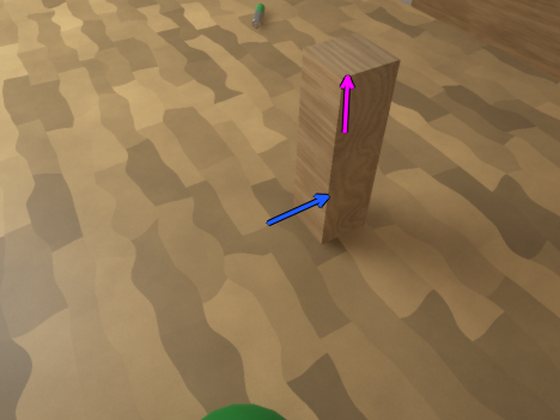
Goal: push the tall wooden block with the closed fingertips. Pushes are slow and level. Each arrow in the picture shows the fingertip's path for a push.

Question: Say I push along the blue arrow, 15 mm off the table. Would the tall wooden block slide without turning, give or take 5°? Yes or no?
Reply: No
